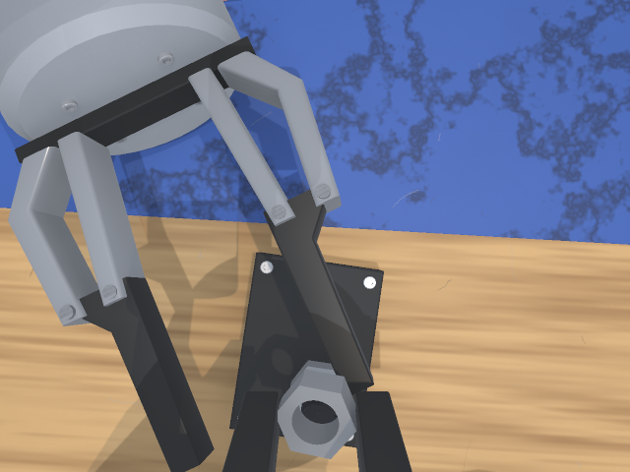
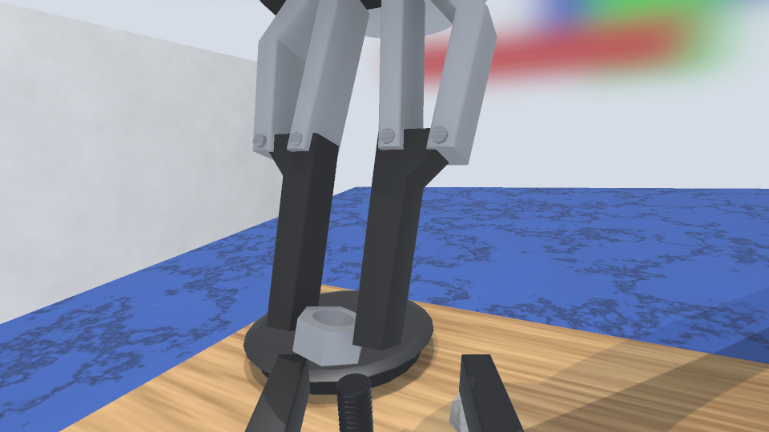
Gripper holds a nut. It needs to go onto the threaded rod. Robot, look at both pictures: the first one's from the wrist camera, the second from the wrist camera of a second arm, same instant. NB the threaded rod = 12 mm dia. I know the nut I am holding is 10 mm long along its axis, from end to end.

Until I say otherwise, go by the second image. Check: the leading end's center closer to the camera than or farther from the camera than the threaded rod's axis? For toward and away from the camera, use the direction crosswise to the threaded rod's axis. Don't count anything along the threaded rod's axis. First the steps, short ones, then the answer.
The second image: leading end at (328, 350), threaded rod at (353, 382)
The first image: leading end at (320, 403), threaded rod at (318, 421)
Let g be the gap along the axis, d the offset away from the second image's camera, and s the offset to the right in the second image
s ≈ -7.2 mm
In the second image it looks 9.9 mm out along the axis: 0.83 g + 0.56 d + 0.02 s = 9.9
In the first image it looks -5.0 mm out along the axis: 0.35 g + 0.79 d + 0.51 s = -5.0
Solving: g = 18.9 mm, d = -10.0 mm
Final answer: Closer
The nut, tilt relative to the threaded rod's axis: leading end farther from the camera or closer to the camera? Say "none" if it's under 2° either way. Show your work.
Leading end at (328, 350)
10 mm back along its center line: (333, 318)
If it were straight, that would be at (326, 319)
The difference has a component of 1.1 px farther from the camera
At about 1.49 px/mm, that's 1.1 / 1.49 = 0.7 mm
Its rear end leans asin(0.7 / 10) = 4° that way, so its leading end points closer to the camera
Final answer: Closer
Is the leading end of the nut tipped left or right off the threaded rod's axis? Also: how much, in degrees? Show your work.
Leading end at (328, 350)
10 mm back along its center line: (333, 318)
If it were straight, that would be at (326, 319)
The difference has a component of 7.5 px right
At about 3.39 px/mm, that's 7.5 / 3.39 = 2.2 mm
Its rear end leans asin(2.2 / 10) = 13° that way, so its leading end points left
Final answer: 13° left
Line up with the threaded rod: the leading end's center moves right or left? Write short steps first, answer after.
Leading end at (328, 350), threaded rod at (353, 382)
Gap along the axis ≈ 18.6 mm
Pushed straight on, it lands at (332, 404)
Its miss has a component of 22.4 px left
Scale that way ≈ 3.11 px/mm
Offset = 22.4 / 3.11 = 7.2 mm
Final answer: Right
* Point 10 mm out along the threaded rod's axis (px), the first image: (318, 434)
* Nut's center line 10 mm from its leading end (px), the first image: (315, 422)
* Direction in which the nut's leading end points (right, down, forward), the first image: [0.14, -0.15, 0.98]
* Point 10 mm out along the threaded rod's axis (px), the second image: (351, 355)
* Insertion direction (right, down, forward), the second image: [0.04, 0.98, 0.21]
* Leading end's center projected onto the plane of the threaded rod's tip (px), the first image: (320, 384)
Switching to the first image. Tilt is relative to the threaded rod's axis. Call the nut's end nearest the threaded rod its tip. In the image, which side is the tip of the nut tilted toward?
Right
